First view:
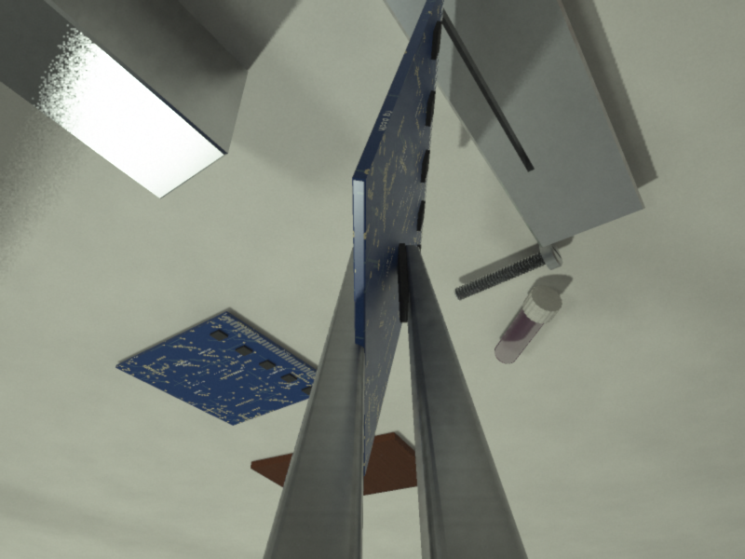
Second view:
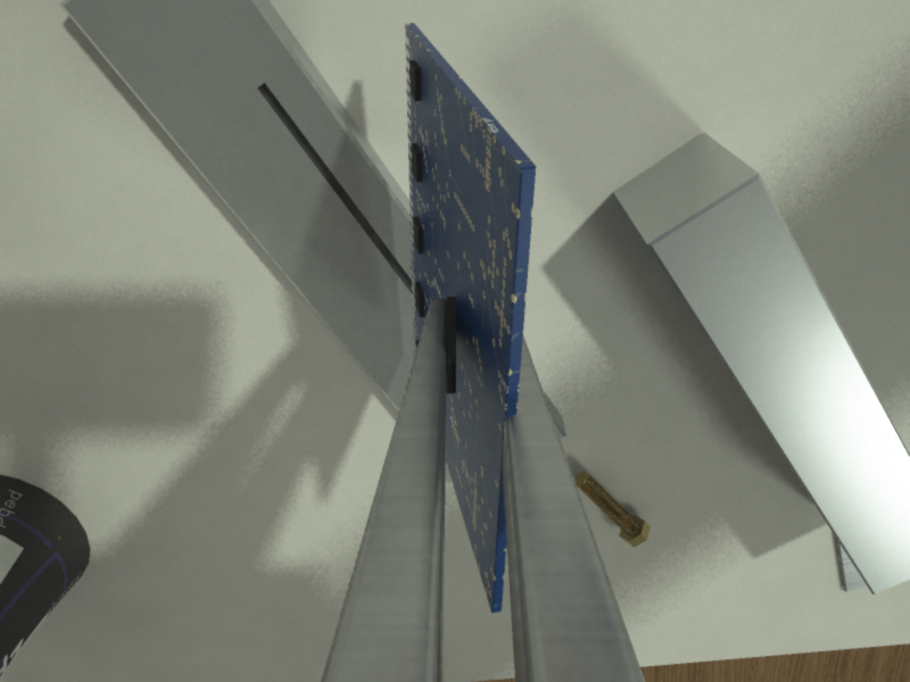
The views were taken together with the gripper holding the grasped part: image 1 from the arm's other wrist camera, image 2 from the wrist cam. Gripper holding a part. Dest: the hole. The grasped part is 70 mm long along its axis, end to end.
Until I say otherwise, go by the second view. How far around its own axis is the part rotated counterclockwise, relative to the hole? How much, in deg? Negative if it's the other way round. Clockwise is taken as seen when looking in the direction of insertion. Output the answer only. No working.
-33
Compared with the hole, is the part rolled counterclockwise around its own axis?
No
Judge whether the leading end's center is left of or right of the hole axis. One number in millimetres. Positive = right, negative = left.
9.1
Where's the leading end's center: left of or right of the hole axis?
Right
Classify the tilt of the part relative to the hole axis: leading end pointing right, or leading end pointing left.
Left
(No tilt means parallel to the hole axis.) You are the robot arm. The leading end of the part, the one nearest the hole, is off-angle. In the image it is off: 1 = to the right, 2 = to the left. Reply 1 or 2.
2
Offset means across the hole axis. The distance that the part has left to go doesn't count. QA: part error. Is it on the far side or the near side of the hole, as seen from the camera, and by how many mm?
Near side, 10.3 mm
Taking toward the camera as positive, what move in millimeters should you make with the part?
-10.3 mm
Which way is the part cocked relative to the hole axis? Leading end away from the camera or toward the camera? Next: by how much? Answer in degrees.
Toward, 2°
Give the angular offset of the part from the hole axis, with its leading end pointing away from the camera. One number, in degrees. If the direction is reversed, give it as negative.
-2
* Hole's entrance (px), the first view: [475, 73]
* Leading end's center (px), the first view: [428, 132]
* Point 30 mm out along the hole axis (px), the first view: [491, 155]
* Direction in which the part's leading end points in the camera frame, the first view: [0.22, -0.69, 0.69]
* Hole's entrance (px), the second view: [365, 225]
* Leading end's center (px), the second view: [413, 210]
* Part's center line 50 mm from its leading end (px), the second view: [472, 350]
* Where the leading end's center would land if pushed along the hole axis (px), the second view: [416, 191]
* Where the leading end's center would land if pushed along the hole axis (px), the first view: [425, 101]
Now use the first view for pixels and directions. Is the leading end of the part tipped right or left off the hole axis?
Right
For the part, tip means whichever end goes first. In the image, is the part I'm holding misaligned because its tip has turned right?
Yes
